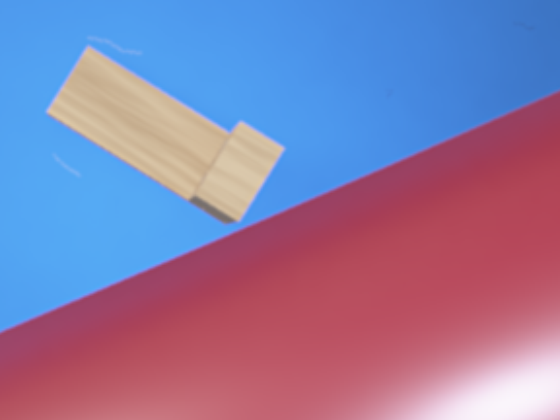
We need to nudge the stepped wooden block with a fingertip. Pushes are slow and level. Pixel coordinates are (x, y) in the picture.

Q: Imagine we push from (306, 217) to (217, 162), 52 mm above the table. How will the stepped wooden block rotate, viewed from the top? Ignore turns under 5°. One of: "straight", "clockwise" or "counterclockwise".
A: straight
